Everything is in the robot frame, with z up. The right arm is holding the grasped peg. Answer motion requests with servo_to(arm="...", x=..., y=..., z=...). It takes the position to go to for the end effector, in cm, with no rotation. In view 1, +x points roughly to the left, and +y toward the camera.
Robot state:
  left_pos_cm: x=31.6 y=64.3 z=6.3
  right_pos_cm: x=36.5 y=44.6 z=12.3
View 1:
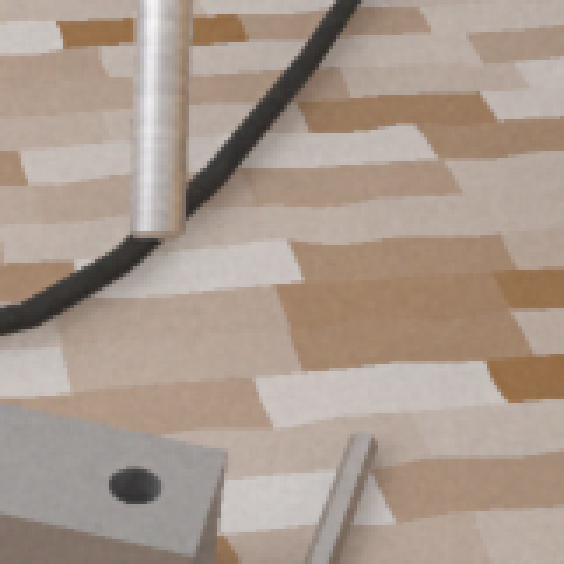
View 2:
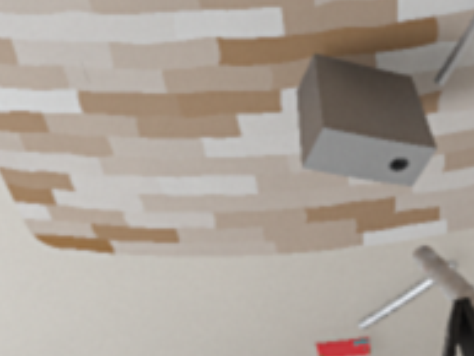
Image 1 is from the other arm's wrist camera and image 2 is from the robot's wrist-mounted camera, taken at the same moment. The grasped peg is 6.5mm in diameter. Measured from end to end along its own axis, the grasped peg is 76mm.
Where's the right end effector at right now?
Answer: x=36.5 y=44.6 z=12.3

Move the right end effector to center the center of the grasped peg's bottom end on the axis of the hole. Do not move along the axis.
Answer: servo_to(arm="right", x=36.5, y=44.5, z=12.3)

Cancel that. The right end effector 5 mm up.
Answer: servo_to(arm="right", x=36.5, y=44.6, z=12.8)
